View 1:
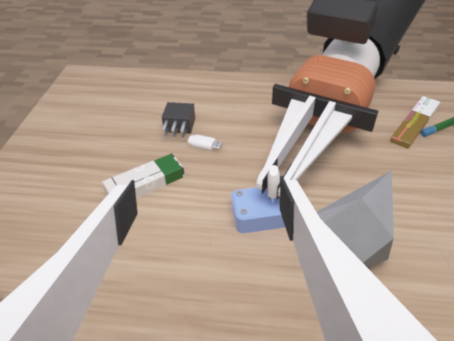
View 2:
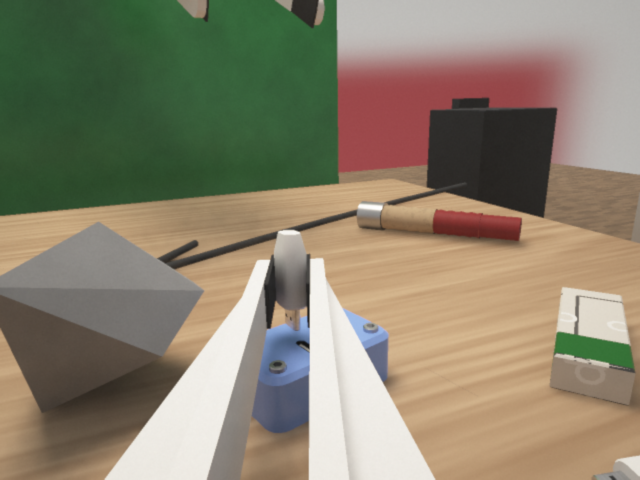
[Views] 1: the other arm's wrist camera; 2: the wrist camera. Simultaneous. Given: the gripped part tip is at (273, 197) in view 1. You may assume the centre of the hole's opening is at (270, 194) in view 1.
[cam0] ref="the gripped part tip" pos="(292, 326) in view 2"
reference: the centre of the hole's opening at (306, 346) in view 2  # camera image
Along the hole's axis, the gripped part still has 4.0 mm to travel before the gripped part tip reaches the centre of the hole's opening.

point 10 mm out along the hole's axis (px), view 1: (271, 184)
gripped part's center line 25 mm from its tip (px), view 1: (273, 174)
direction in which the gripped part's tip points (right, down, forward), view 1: [0.07, 0.65, 0.76]
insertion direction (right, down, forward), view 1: [0.02, 0.72, 0.69]
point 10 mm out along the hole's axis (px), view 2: (305, 315)
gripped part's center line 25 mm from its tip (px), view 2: (289, 245)
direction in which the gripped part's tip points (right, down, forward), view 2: [0.03, 0.98, 0.19]
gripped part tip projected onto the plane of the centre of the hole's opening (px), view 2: (293, 338)
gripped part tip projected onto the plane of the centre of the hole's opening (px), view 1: (272, 201)
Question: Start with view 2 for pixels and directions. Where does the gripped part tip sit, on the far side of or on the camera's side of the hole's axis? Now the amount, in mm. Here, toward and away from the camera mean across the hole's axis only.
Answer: far side, 5.4 mm
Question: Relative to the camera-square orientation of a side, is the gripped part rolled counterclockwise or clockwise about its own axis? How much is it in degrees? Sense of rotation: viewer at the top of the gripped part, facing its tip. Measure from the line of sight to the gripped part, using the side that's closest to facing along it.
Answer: counterclockwise, 21 degrees
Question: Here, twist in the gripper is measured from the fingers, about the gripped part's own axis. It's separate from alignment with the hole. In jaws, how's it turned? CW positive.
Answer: -24°
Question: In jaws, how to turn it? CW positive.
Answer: +24°
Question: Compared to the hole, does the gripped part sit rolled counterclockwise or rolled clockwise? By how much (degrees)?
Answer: clockwise, 13 degrees
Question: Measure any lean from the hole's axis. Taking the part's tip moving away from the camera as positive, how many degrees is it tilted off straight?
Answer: -6°
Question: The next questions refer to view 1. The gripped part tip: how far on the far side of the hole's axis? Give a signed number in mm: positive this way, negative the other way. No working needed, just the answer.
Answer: -6.3
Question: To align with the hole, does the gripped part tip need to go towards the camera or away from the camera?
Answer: away
